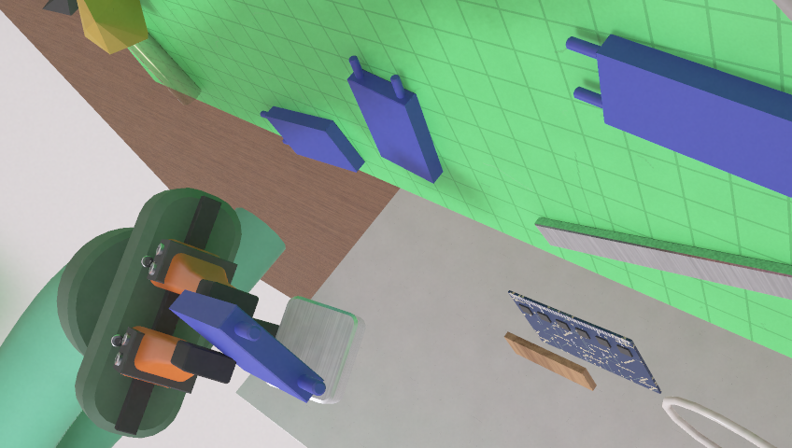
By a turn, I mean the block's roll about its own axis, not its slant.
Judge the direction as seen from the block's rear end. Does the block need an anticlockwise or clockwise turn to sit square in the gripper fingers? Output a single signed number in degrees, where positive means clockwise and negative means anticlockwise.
21

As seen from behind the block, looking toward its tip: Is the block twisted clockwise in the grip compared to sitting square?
No

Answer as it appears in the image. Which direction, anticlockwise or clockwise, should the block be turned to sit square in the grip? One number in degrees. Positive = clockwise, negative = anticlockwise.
-21
